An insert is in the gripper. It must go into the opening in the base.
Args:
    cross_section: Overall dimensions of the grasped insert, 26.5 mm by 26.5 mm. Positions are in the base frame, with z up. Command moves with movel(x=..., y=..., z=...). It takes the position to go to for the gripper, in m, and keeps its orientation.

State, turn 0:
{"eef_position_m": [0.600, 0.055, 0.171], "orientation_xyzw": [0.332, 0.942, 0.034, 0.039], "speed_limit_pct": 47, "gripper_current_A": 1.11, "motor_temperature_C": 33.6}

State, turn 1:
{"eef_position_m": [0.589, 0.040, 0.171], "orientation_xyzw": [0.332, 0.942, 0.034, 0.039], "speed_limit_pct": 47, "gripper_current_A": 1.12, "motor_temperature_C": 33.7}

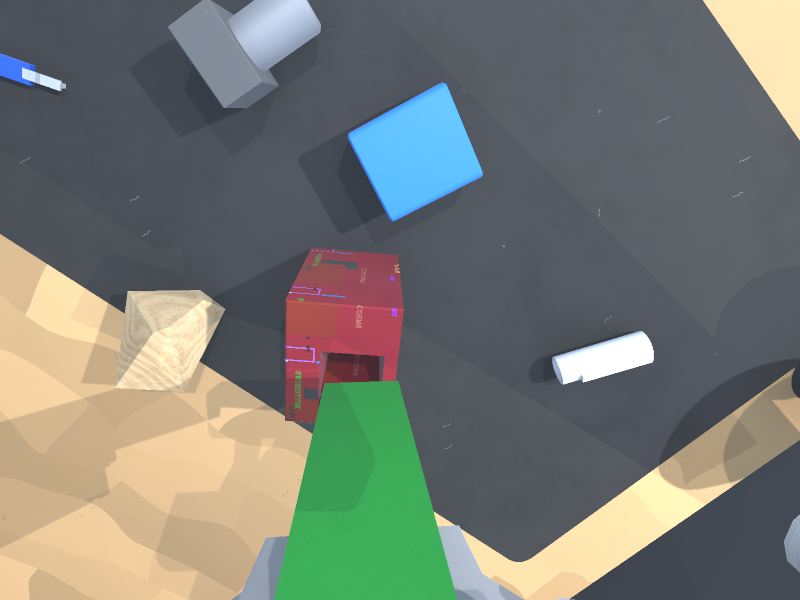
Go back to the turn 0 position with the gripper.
movel(x=0.600, y=0.055, z=0.171)
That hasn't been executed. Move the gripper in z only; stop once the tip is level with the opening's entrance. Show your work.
Now at [0.589, 0.040, 0.171]
Move by [0.000, 0.000, -0.031]
x: 0.589 + 0.000 = 0.589
y: 0.040 + 0.000 = 0.040
z: 0.171 - 0.031 = 0.140
=> movel(x=0.589, y=0.040, z=0.140)
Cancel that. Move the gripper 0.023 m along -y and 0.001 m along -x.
movel(x=0.588, y=0.017, z=0.171)
